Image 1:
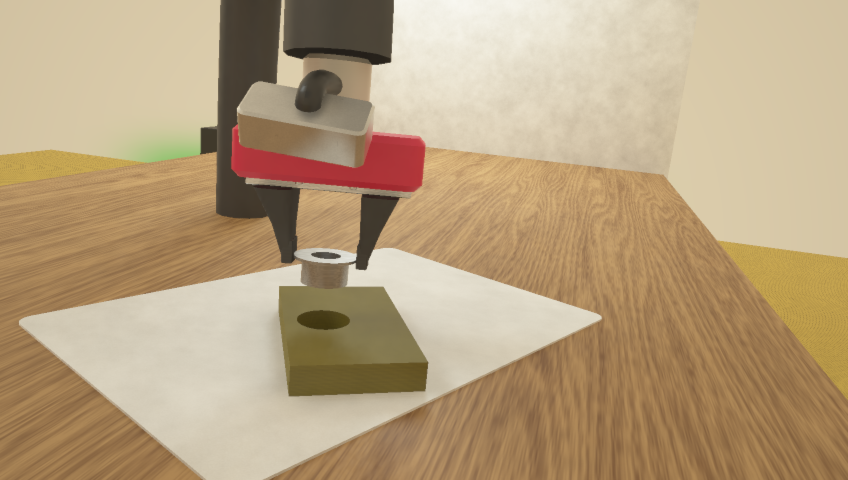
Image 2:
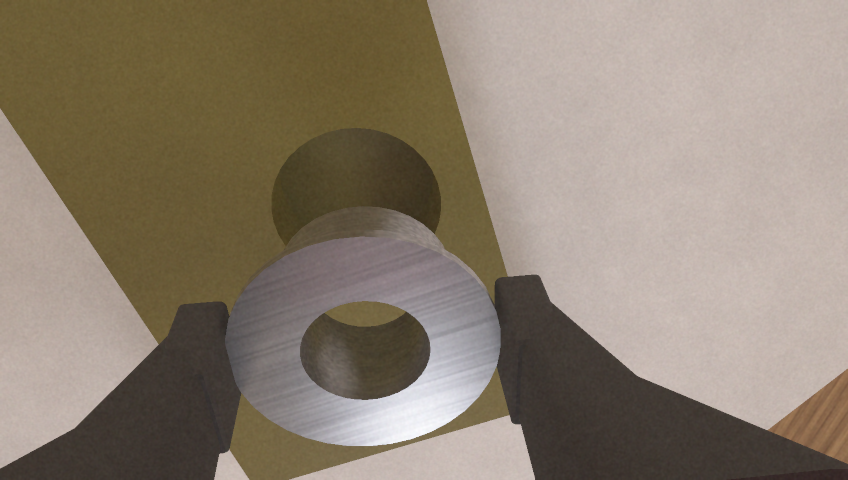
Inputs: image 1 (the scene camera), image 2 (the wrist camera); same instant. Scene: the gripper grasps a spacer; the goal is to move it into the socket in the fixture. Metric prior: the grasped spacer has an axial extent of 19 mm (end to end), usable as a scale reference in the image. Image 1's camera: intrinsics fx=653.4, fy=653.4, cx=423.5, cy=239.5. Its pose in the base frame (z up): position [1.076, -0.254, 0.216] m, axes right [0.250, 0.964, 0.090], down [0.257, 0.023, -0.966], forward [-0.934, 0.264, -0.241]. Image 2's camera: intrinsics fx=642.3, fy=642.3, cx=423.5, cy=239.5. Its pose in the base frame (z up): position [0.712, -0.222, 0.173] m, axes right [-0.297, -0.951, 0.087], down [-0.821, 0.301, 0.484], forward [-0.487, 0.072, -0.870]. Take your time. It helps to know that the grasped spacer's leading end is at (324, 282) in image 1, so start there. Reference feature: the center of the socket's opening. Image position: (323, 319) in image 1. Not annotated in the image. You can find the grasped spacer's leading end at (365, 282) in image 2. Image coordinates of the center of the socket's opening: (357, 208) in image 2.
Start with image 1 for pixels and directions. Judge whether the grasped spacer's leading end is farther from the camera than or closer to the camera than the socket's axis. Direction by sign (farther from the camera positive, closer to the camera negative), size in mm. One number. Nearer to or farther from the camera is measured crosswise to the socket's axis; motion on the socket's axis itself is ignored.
2.3
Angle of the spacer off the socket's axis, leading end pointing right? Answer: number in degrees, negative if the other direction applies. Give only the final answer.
-1
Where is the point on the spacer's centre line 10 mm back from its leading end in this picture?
(325, 268)
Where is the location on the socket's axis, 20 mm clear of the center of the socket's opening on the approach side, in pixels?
(325, 292)
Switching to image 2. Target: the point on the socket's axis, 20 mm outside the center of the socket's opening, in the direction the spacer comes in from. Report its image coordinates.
(356, 256)
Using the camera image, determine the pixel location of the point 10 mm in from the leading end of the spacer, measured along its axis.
(365, 317)
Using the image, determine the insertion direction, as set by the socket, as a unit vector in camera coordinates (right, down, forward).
[-0.09, -0.48, 0.87]
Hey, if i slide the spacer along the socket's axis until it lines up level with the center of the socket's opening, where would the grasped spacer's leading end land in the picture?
(364, 217)
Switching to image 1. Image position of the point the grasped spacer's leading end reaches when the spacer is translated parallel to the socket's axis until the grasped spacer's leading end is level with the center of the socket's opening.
(322, 318)
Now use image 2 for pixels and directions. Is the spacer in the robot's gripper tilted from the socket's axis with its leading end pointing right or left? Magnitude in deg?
0 degrees
